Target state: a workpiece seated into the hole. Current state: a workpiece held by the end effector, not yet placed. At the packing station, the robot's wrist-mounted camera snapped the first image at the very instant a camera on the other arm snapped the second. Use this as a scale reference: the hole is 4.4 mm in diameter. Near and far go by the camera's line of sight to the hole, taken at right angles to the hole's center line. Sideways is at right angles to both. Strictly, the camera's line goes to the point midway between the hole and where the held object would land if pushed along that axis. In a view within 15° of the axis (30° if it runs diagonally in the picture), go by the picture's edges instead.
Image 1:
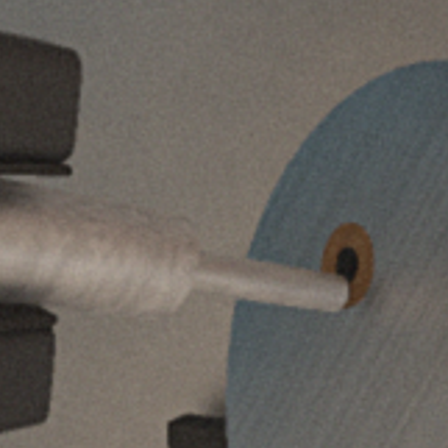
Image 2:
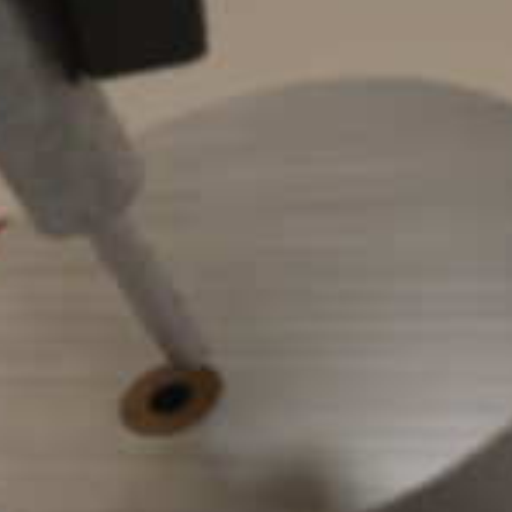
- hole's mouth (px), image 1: (347, 265)
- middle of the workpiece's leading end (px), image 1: (341, 294)
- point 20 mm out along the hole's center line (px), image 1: (153, 253)
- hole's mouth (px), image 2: (170, 398)
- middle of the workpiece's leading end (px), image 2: (193, 360)
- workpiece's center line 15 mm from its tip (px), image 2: (108, 225)
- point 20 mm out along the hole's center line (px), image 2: (76, 203)
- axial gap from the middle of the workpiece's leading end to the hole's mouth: 1 mm
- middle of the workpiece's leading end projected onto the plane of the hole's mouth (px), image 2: (199, 373)
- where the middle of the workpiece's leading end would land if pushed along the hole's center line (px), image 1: (353, 294)
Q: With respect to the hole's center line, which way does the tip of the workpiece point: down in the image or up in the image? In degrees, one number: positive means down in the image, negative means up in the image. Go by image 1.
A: 7
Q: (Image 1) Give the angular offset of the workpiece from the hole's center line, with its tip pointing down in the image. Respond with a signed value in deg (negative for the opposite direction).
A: 7
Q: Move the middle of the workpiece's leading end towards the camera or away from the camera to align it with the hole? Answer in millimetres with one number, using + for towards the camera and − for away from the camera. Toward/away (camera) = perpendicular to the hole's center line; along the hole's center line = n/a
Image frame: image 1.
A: -2
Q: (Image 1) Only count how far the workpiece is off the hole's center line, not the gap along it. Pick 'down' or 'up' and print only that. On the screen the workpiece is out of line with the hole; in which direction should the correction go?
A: up
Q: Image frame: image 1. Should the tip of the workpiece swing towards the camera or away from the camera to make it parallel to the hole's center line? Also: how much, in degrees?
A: 0°
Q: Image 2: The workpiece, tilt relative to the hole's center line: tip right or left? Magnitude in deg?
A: 7° right
